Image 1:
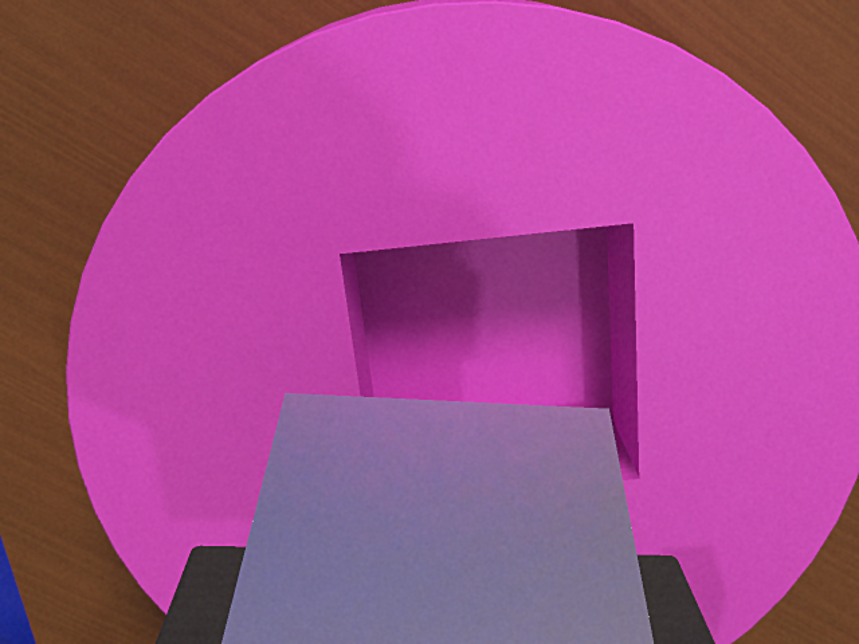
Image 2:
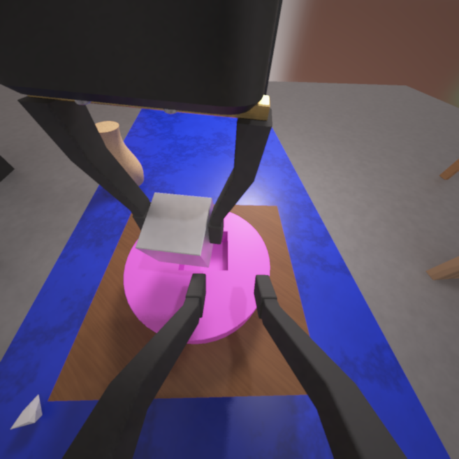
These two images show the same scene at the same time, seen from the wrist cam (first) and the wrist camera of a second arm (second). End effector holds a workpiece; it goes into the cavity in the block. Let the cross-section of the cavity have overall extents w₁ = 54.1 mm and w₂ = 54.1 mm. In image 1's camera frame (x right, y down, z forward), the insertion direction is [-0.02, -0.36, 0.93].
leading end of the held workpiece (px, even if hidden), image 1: (440, 509)
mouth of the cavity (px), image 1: (497, 372)
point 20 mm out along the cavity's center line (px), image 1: (507, 420)
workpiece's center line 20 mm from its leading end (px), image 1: (436, 611)
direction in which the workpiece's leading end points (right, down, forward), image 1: [0.03, -0.58, 0.81]
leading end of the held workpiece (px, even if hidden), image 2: (189, 240)
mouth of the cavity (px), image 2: (205, 249)
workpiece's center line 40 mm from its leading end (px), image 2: (177, 224)
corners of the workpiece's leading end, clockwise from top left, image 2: (172, 217), (216, 222), (208, 267), (160, 261)
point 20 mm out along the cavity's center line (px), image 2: (204, 239)
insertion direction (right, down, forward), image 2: [-0.04, 0.61, 0.79]
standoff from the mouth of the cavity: 31.2 mm
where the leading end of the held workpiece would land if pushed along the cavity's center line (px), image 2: (193, 255)
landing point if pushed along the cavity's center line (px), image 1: (435, 421)
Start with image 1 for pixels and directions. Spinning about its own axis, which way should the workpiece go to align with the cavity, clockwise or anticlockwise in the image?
It should go anticlockwise.
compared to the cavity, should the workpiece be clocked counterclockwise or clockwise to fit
counterclockwise
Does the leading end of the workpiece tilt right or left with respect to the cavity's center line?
right
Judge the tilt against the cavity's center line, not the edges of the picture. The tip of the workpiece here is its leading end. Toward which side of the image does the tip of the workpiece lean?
Right
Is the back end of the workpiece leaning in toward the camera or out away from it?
away
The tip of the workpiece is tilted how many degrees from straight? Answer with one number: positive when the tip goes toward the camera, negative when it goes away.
+14°
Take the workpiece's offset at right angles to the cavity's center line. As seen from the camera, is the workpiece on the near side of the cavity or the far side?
far
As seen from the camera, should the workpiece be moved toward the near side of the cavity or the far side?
near
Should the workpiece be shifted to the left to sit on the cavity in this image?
No
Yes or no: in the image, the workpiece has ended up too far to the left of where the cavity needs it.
Yes
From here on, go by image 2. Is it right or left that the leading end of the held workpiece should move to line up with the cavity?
right
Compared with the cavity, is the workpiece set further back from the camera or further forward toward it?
Further forward
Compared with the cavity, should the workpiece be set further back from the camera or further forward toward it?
Further back
